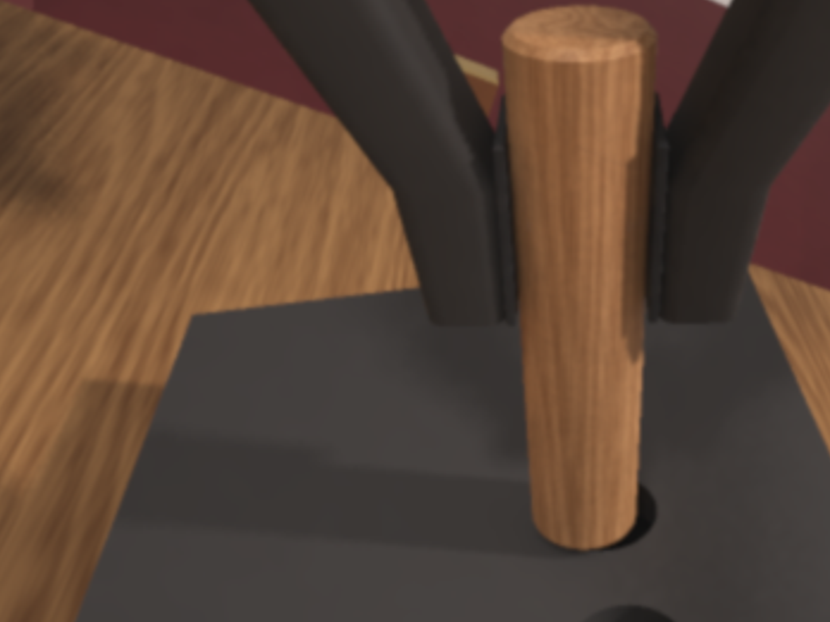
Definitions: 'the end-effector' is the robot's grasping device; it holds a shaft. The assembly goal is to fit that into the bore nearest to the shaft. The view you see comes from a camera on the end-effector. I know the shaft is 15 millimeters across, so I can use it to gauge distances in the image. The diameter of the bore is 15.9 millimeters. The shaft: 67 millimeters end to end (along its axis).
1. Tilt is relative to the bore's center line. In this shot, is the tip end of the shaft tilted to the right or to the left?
It's tilted to the left.
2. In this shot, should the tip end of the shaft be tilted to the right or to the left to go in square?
It should be tilted to the right.
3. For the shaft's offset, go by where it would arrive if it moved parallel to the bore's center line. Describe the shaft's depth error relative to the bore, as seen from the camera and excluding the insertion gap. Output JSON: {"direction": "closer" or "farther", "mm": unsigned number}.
{"direction": "closer", "mm": 1.9}
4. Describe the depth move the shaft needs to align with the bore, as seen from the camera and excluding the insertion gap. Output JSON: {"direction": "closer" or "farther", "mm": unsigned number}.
{"direction": "farther", "mm": 1.9}
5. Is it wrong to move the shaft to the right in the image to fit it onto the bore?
No
